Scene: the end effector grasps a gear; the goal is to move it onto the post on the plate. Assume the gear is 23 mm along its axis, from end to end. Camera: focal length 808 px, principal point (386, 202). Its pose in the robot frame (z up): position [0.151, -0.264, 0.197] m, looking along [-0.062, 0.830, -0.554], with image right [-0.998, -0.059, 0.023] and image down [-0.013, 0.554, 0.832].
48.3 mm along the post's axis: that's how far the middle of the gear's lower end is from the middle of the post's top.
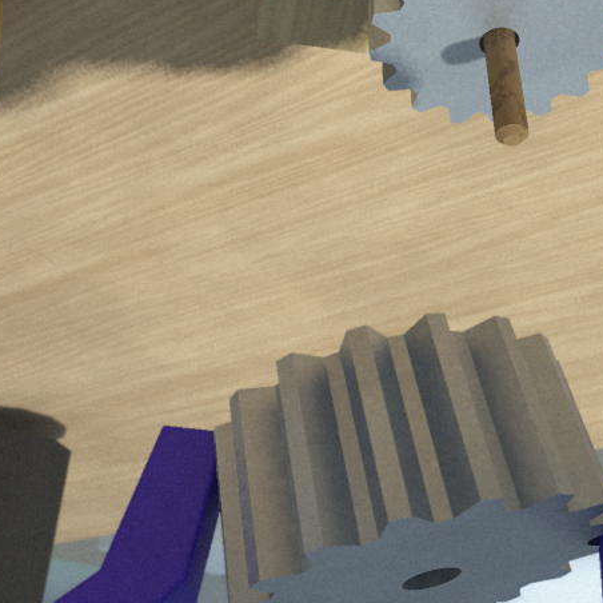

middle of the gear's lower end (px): (391, 412)

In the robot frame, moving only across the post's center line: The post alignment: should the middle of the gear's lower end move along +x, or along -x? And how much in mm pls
22.7 mm -x
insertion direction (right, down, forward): [-0.02, -0.83, 0.55]

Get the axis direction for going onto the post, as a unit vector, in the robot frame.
[0.00, 0.00, -1.00]

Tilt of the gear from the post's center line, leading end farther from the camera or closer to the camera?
farther

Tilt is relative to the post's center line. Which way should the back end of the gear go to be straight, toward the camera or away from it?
Away from the camera, by 5°.
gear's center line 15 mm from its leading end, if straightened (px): (393, 520)
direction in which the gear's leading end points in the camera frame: [-0.22, -0.75, 0.63]

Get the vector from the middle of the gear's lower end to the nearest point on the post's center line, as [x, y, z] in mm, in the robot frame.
[-22.7, -2.8, 0.0]

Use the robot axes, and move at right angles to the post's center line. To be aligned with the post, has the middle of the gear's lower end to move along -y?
yes
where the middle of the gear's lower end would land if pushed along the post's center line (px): (384, 148)

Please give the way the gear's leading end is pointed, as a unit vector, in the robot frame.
[0.19, 0.12, -0.97]
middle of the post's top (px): (512, 140)
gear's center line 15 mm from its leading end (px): (415, 513)
